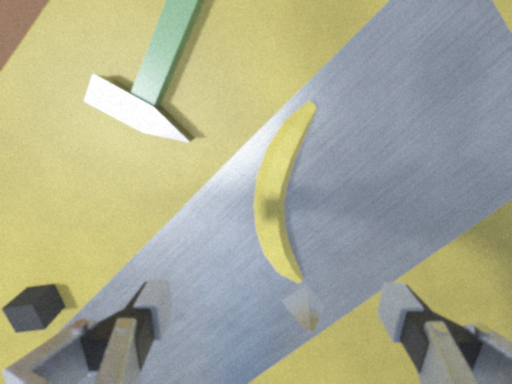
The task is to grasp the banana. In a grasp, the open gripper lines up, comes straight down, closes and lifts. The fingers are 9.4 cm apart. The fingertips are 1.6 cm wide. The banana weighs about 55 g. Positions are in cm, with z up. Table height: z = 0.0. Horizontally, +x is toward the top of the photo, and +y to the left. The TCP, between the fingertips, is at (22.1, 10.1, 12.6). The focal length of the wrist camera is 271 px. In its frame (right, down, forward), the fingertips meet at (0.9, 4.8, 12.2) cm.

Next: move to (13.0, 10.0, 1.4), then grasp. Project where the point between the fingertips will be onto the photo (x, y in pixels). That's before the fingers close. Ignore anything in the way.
(266, 291)

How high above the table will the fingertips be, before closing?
1.4 cm

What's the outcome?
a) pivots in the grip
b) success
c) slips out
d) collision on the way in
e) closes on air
e

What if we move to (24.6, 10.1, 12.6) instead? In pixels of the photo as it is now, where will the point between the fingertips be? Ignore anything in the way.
(277, 249)

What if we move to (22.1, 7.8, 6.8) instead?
(305, 234)

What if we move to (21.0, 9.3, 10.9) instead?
(287, 291)

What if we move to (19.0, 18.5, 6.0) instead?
(151, 267)

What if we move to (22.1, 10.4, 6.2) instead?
(264, 230)

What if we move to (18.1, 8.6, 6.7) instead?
(289, 283)

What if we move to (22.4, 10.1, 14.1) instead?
(278, 318)

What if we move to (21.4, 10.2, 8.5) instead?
(269, 258)
